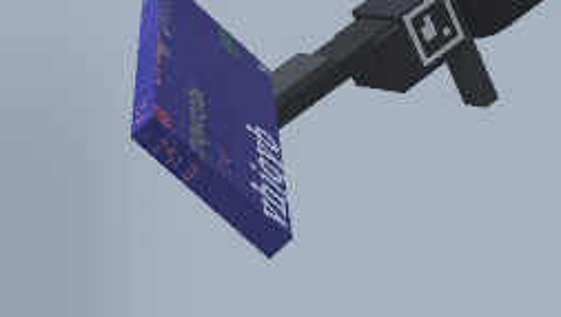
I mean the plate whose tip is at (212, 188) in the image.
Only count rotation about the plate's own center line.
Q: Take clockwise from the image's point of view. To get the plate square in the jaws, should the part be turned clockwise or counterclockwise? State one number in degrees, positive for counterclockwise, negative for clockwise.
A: -22
